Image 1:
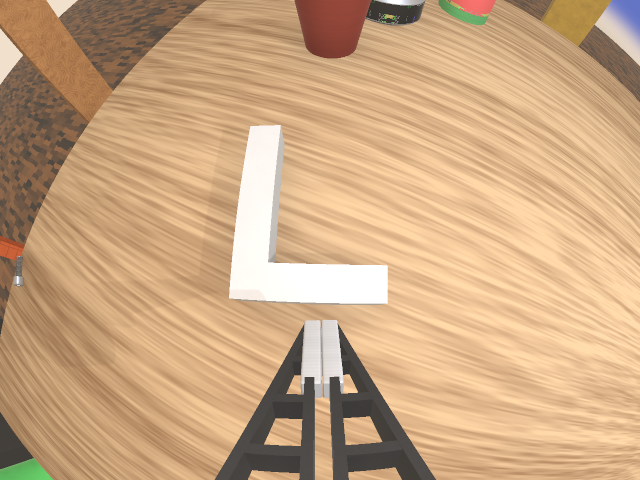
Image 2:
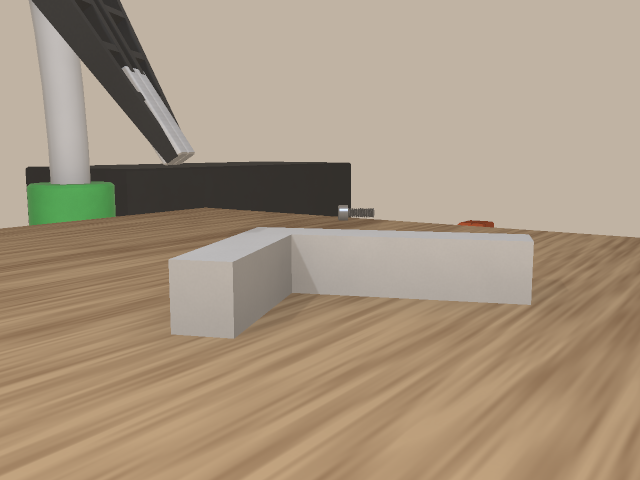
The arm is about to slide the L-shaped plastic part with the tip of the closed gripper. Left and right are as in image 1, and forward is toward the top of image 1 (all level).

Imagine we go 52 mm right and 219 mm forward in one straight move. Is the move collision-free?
Yes.
